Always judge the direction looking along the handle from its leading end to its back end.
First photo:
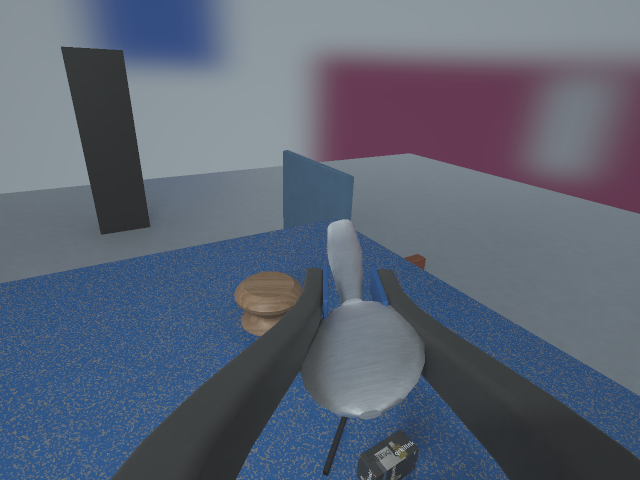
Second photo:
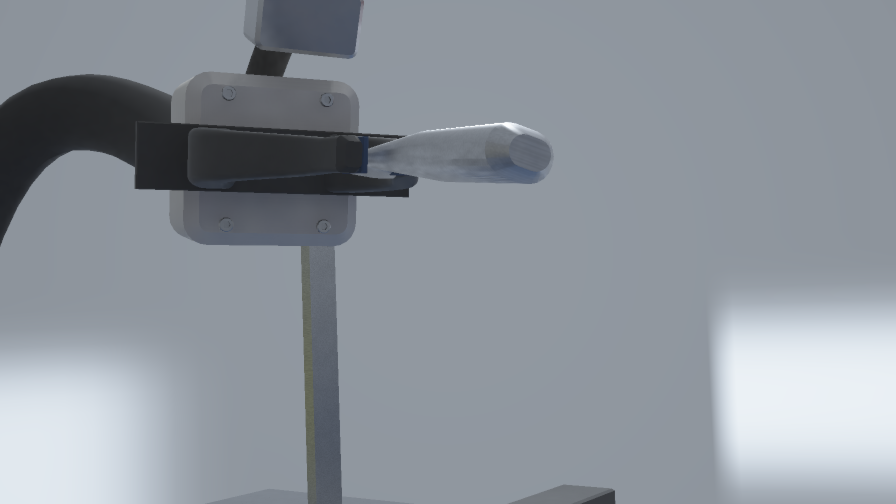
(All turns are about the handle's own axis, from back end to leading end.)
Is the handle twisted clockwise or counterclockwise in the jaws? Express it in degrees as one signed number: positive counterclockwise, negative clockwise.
-15.4
